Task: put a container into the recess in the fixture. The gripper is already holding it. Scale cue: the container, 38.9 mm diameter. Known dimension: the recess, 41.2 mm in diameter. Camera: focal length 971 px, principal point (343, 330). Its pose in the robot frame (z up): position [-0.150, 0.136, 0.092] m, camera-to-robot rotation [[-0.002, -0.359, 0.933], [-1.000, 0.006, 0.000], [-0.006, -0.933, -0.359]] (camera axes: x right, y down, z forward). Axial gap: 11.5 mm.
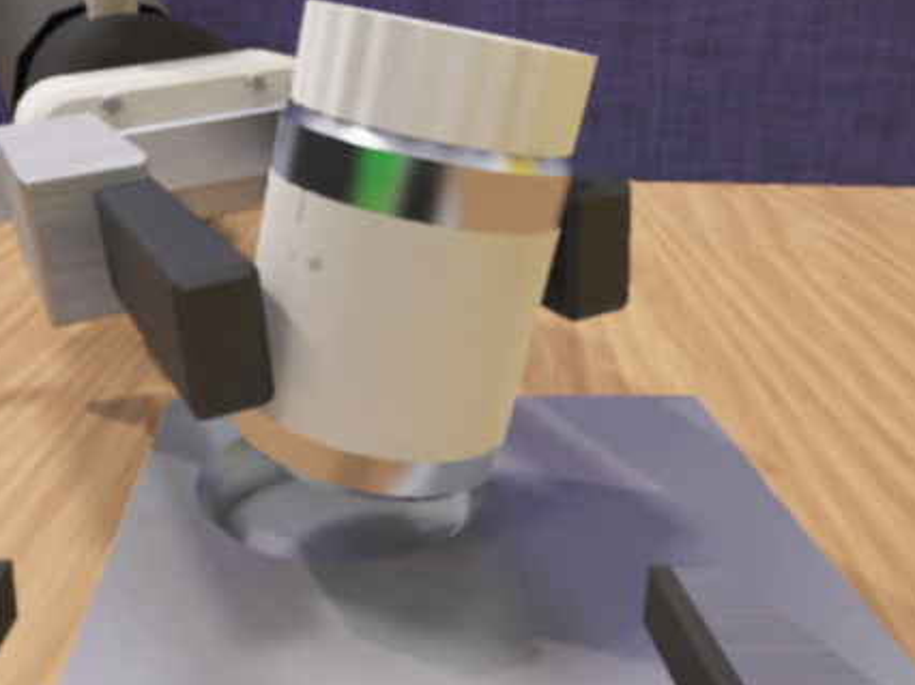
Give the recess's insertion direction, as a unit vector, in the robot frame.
[0.00, 0.00, -1.00]

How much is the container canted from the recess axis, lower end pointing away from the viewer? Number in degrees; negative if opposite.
-2

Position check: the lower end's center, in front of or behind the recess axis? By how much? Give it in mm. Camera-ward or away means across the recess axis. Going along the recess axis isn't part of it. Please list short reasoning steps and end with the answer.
Lower end at (362, 440), recess at (339, 479)
Gap along the axis ≈ 11.5 mm
Pushed straight in, it lands at (362, 509)
Its miss has a component of 29.6 px toward the viewer
Scale that way ≈ 3.36 px/mm
Offset = 29.6 / 3.36 = 8.8 mm
Answer: In front, 8.8 mm

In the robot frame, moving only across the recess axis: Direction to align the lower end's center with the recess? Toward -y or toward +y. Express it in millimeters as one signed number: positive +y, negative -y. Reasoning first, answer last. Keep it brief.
Move to the right ≈ -3.5 mm, along [-0.01, -1.00, 0.00]
Move away from the viewer ≈ 8.8 mm, along [1.00, -0.01, 0.00]
y: -3.5 × -1.0 + 8.8 × -0.01 = 3.4 mm
Answer: 3.4

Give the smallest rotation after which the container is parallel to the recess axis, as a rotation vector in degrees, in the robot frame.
[-11, -2, 0]

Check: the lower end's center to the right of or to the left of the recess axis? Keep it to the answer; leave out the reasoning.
Right
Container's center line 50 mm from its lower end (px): (437, 93)
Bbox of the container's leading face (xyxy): [244, 390, 480, 501]
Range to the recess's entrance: 15.5 cm
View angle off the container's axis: 65 degrees
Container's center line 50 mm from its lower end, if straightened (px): (363, 87)
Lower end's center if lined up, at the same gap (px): (339, 413)
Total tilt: 11 degrees
